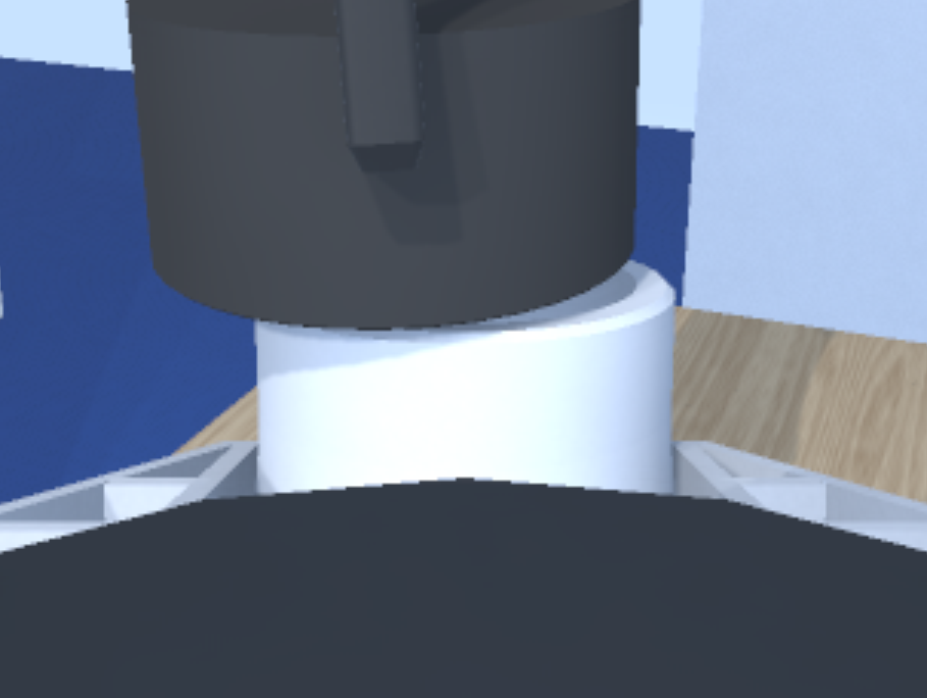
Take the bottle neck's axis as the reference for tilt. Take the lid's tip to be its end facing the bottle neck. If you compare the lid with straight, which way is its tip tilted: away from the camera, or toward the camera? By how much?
Away from the camera, 7 degrees
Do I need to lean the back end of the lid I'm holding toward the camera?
No.
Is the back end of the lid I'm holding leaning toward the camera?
Yes.
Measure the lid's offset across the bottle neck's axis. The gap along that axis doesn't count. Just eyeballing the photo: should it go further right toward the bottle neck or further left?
It should go further right.
